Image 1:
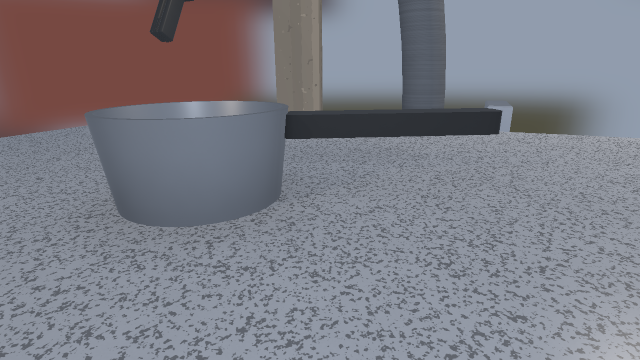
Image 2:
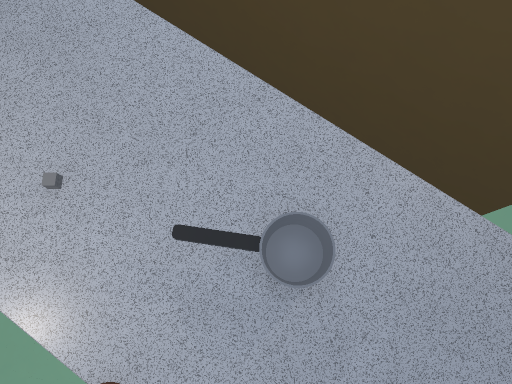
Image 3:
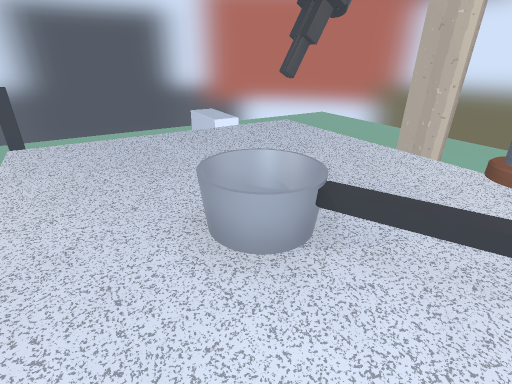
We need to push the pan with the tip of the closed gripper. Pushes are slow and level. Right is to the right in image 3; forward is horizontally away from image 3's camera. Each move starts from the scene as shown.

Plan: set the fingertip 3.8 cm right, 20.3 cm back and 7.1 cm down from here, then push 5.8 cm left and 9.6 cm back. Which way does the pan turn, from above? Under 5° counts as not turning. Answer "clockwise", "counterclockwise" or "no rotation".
clockwise

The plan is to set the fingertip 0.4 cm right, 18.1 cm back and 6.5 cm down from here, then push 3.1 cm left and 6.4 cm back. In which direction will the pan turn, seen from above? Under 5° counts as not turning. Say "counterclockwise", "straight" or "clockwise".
straight

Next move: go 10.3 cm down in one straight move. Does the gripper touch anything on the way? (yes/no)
no

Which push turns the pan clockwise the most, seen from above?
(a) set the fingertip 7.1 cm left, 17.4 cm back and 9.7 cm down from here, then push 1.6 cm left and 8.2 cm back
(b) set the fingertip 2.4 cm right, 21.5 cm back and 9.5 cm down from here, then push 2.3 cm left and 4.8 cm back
(b)
